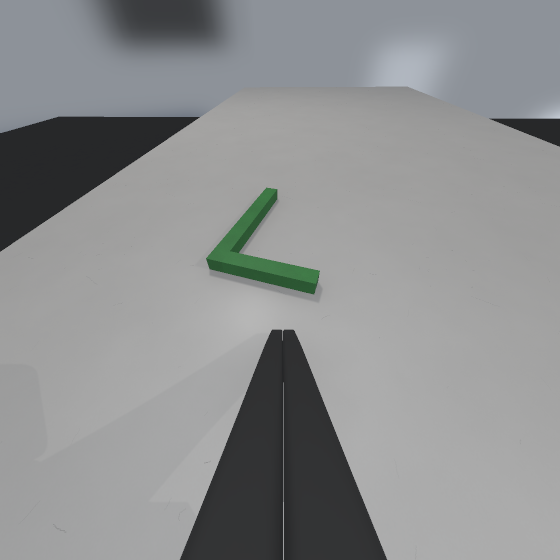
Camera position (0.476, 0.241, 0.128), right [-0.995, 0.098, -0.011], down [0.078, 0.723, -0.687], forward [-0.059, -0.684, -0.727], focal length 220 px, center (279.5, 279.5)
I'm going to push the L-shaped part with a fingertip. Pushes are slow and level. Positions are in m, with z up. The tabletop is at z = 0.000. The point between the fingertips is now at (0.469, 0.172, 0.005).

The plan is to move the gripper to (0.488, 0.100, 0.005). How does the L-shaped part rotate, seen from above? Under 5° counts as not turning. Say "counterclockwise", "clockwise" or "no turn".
no turn

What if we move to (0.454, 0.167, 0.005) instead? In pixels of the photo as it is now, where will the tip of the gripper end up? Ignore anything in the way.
(304, 325)
